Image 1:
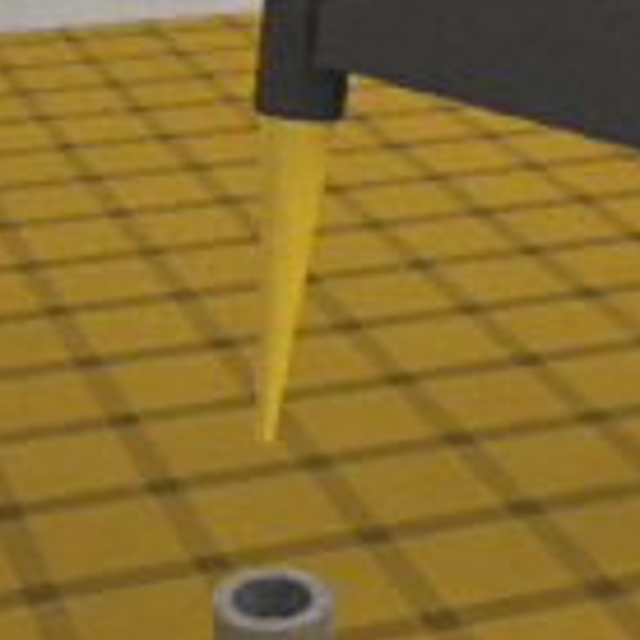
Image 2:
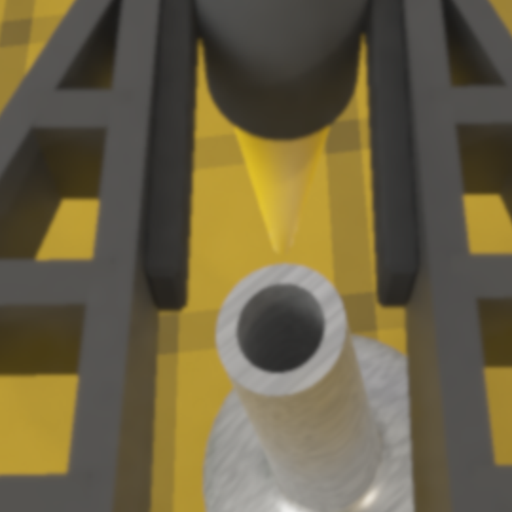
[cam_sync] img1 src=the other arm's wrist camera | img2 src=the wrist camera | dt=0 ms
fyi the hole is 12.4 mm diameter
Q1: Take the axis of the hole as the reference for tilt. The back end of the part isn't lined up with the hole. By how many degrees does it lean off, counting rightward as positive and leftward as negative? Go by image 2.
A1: +5°

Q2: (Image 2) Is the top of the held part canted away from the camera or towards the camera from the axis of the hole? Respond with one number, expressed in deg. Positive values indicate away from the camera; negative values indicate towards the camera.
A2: -11

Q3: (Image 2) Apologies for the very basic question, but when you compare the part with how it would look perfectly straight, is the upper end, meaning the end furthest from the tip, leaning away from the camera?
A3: No
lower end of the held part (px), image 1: [265, 440]
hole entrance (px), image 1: [272, 598]
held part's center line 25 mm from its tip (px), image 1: [281, 276]
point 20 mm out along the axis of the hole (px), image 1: [272, 476]
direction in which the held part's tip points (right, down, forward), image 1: [-0.10, 0.99, 0.03]
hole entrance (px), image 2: [280, 327]
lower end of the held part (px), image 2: [282, 245]
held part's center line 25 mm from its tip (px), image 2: [282, 170]
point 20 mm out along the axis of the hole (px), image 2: [256, 261]
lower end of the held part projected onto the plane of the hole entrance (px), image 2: [308, 325]
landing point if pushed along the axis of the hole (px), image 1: [265, 585]

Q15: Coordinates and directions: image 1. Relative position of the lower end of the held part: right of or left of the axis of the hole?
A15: left

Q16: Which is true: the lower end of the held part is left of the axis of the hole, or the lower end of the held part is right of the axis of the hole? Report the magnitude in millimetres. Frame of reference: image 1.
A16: 1 mm left
